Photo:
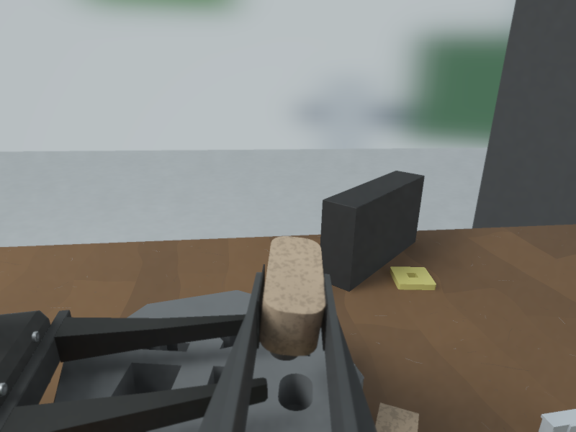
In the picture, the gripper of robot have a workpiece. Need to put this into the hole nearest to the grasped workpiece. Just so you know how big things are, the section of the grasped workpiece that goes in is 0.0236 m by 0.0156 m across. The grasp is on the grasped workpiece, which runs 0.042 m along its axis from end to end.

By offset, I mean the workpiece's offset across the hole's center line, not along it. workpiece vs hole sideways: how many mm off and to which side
6.0 mm, left

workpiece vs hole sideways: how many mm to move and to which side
6.0 mm, right

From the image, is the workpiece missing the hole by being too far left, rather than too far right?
Yes

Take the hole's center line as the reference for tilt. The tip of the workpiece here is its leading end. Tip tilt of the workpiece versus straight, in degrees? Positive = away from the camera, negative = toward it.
+5.6°

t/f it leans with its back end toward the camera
true

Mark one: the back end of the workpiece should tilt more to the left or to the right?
left

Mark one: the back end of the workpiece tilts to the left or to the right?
right

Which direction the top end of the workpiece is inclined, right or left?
It is inclined to the right.
